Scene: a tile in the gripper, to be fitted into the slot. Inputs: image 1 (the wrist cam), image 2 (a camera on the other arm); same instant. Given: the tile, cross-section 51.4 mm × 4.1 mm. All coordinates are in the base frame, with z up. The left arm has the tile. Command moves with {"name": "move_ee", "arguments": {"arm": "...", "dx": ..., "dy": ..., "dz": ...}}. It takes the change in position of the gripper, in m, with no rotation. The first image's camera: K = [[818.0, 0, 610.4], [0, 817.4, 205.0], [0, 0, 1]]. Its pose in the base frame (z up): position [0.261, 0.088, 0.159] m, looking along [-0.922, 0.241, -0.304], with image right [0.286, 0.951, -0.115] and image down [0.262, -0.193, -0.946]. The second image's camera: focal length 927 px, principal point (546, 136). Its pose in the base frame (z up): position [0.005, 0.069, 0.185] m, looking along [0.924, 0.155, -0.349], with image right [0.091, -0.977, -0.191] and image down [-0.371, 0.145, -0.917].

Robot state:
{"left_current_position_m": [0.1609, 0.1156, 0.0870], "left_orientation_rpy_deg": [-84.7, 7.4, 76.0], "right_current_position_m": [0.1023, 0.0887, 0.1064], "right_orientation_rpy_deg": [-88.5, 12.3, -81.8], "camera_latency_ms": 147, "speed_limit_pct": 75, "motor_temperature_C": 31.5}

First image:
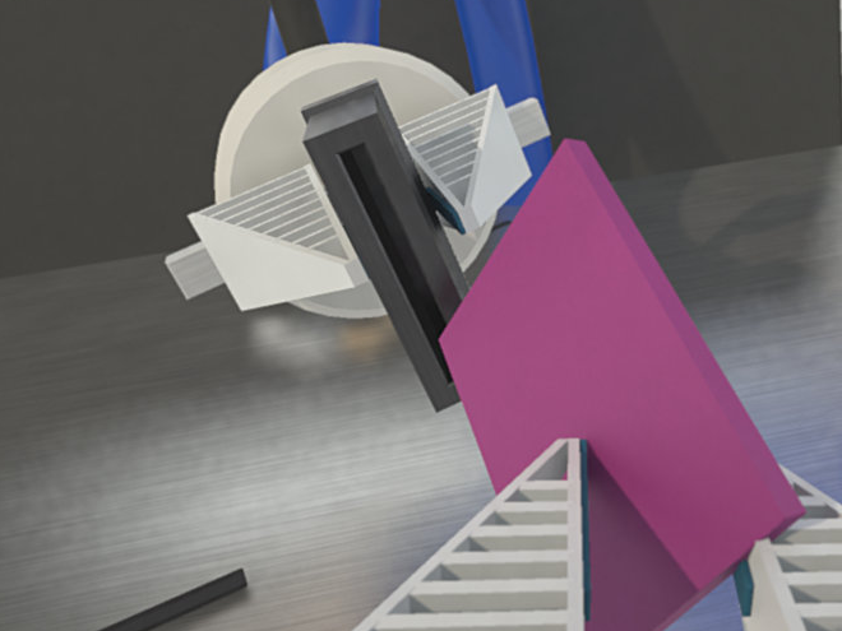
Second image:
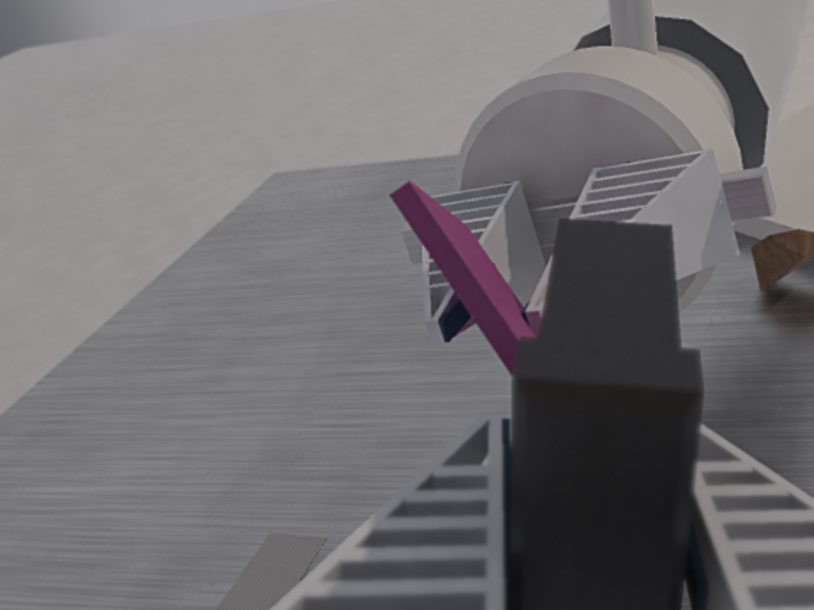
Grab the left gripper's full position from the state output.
[0.1609, 0.1156, 0.0870]
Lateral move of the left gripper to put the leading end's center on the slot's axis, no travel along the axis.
{"name": "move_ee", "arguments": {"arm": "left", "dx": 0.0000, "dy": -0.0172, "dz": -0.0072}}
